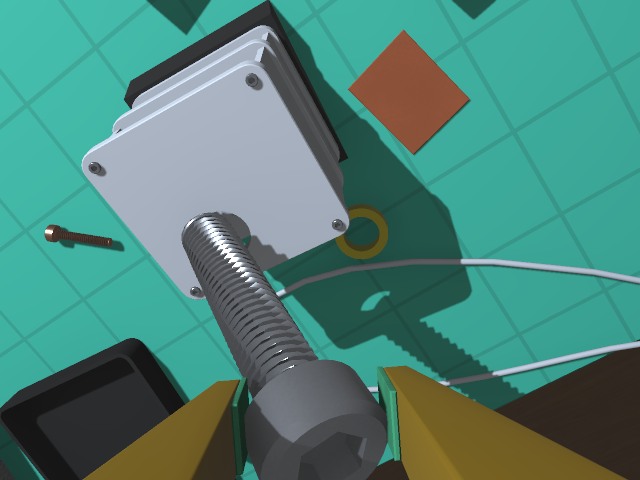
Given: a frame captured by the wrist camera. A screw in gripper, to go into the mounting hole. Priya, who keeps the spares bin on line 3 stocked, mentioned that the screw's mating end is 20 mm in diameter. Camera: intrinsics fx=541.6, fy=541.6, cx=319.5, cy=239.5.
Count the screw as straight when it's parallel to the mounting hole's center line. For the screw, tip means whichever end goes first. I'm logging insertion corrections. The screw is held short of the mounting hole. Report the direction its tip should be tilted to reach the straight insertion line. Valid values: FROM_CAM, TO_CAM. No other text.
TO_CAM
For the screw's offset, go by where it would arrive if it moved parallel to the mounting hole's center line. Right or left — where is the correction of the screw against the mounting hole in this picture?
Right
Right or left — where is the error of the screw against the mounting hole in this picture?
Left
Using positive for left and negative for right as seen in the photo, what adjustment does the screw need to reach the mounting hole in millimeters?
-5.9 mm
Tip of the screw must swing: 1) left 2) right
2
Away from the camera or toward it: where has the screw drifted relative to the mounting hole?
Toward it
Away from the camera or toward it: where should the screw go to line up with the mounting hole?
Away from it
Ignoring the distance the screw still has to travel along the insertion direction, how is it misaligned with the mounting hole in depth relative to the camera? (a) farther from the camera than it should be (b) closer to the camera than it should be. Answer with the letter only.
b
